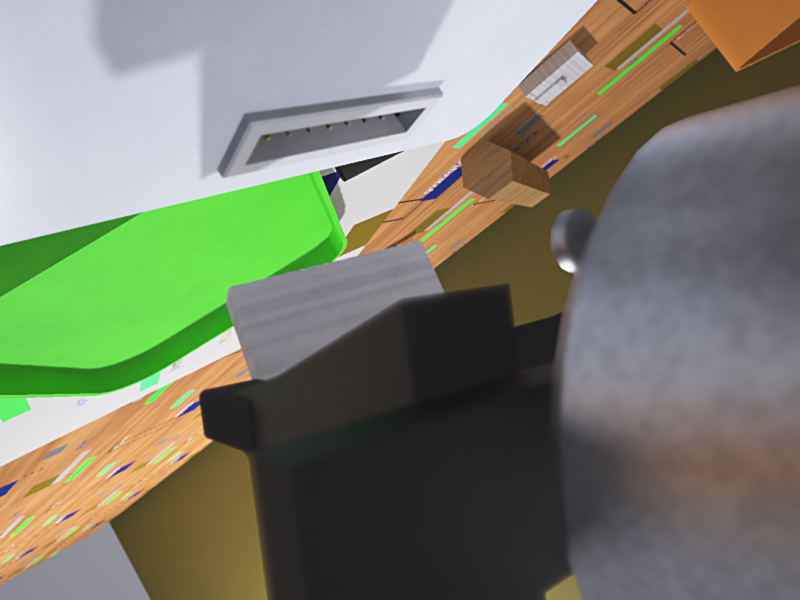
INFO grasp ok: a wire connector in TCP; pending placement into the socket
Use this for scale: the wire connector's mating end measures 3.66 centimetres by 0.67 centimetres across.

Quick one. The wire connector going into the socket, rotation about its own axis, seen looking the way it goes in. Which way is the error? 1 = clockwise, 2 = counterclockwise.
2
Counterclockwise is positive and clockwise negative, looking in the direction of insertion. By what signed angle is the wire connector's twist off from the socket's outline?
+15°
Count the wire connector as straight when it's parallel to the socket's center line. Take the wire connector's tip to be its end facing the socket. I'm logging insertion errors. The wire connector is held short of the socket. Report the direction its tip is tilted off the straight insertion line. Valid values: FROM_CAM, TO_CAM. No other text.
FROM_CAM
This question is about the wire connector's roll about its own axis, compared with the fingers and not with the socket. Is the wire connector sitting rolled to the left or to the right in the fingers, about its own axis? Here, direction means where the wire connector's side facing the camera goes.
left
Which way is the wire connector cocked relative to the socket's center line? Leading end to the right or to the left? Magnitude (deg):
9 degrees right
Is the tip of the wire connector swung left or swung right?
It's swung right.
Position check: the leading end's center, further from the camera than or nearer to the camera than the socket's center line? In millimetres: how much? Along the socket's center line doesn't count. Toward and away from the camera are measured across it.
10 mm further
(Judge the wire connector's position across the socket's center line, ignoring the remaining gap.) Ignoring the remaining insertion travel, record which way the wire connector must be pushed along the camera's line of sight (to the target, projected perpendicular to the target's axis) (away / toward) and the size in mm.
Toward, 10 mm
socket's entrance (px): (344,133)
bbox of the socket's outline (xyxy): [244, 107, 426, 165]
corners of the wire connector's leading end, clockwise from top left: (227,286), (420,239), (409,255), (225,302)
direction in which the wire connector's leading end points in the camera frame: [-0.38, -0.89, 0.26]
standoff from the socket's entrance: 16 mm
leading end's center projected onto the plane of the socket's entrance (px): (283,199)
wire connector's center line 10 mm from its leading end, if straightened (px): (356,316)
